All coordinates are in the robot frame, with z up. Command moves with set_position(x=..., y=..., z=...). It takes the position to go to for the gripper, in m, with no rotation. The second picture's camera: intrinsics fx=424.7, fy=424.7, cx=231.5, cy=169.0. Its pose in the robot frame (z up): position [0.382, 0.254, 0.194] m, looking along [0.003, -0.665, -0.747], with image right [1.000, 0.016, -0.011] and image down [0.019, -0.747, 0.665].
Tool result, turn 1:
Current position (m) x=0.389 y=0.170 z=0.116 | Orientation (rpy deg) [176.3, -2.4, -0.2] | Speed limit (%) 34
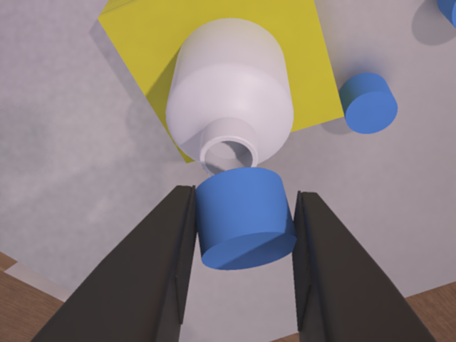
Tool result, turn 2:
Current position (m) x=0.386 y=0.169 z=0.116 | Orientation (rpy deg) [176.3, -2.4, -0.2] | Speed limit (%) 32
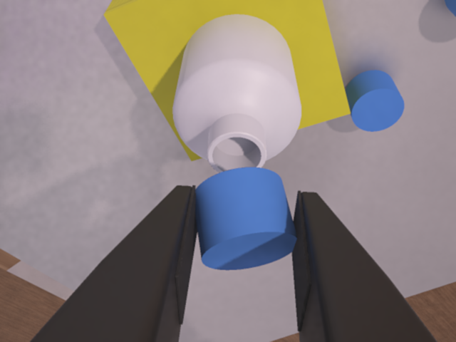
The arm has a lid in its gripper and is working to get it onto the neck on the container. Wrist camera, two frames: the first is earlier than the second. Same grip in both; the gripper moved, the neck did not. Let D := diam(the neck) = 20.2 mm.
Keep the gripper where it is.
set_position(x=0.386, y=0.169, z=0.116)

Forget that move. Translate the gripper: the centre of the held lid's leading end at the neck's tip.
set_position(x=0.386, y=0.160, z=0.090)

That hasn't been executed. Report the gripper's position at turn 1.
x=0.389 y=0.170 z=0.116

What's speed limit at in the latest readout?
32%
